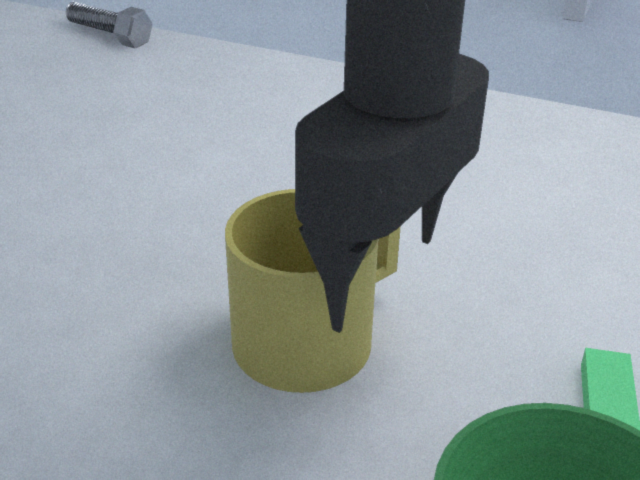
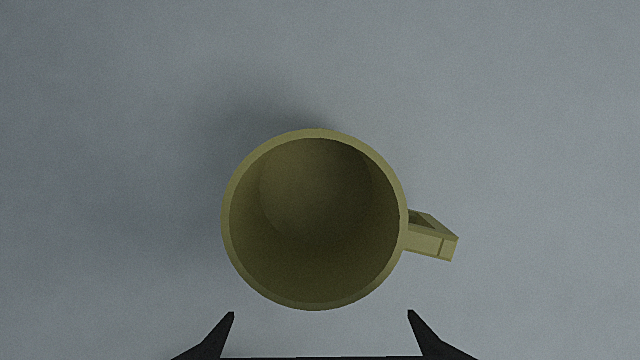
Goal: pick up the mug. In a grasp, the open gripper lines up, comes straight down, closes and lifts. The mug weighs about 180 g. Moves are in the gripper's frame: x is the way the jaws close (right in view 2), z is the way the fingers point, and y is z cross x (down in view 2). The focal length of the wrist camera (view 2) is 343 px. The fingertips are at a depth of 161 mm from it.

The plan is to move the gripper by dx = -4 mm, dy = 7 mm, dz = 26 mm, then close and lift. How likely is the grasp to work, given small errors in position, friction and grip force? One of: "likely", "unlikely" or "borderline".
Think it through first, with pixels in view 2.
Open fingertips: [239, 300] and [387, 298]
Their height above the table: 36 mm
Way in: clear.
Between the pads: nothing. They close 14 mm to the side of it.
Answer: unlikely

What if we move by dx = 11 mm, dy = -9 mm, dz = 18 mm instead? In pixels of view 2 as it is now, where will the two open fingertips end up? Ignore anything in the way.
[262, 279] and [420, 278]

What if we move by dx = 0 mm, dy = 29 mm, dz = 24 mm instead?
[247, 340] and [394, 339]
